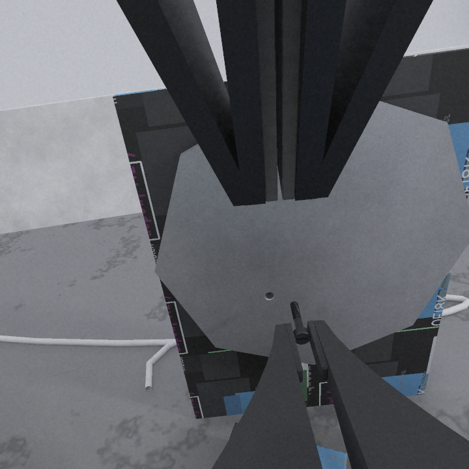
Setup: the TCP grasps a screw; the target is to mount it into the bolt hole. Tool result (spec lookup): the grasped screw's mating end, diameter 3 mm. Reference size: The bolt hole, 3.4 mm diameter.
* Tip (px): [294, 304]
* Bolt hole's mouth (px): [269, 296]
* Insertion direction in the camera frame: [-0.03, -0.47, 0.88]
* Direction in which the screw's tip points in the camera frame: [0.01, -0.48, 0.88]
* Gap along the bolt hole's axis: 9.1 mm
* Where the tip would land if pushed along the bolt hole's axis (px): [289, 289]

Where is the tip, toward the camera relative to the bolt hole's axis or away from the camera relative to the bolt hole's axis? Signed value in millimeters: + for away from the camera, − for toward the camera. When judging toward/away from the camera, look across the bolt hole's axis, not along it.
-1.1

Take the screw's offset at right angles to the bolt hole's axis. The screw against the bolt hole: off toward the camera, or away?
toward the camera

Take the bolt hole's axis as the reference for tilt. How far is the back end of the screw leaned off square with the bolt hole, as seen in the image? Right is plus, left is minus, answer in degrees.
-2°
